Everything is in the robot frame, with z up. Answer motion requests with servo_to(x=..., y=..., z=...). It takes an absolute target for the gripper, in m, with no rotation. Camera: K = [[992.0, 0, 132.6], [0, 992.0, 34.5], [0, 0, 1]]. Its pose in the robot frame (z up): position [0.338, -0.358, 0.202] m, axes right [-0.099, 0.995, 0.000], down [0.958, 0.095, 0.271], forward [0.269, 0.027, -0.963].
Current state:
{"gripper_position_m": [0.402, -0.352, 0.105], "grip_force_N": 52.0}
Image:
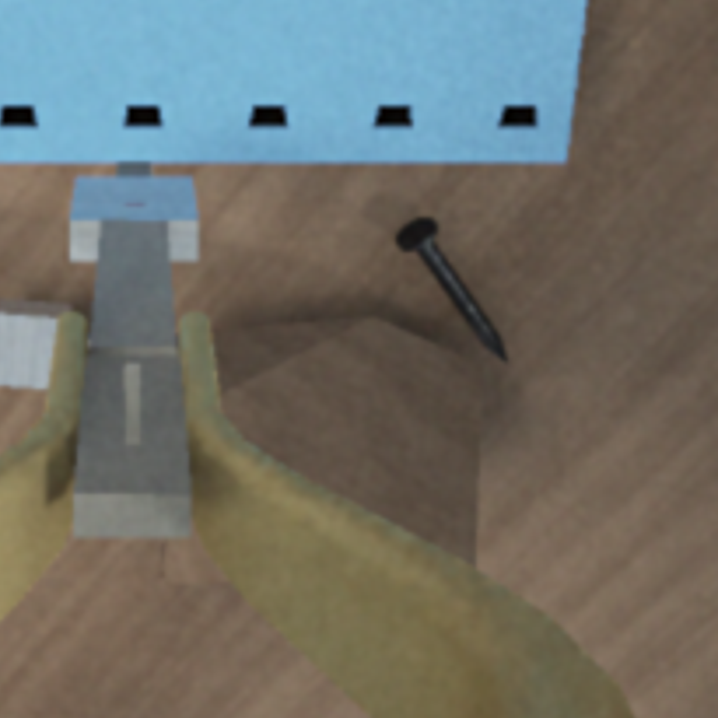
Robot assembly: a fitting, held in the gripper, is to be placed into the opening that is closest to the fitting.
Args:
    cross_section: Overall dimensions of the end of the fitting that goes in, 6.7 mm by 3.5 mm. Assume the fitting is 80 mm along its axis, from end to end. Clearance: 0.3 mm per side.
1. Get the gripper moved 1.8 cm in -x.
servo_to(x=0.384, y=-0.352, z=0.105)

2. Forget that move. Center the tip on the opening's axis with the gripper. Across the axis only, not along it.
servo_to(x=0.402, y=-0.350, z=0.105)
